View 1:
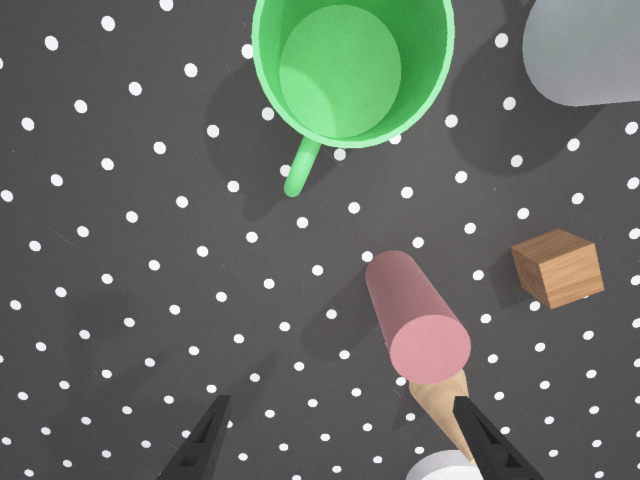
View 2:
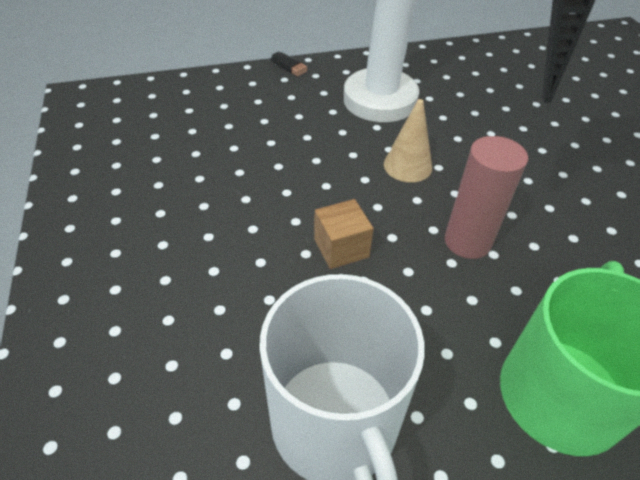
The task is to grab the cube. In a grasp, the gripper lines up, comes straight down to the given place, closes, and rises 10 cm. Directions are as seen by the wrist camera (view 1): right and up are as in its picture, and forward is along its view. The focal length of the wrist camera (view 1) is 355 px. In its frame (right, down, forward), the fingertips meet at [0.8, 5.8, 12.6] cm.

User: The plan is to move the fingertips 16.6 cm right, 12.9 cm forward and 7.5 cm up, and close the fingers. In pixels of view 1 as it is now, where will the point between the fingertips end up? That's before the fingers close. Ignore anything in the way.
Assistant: [561, 215]

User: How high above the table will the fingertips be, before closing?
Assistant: 1.9 cm

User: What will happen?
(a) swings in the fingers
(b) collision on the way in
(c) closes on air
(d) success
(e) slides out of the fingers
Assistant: c
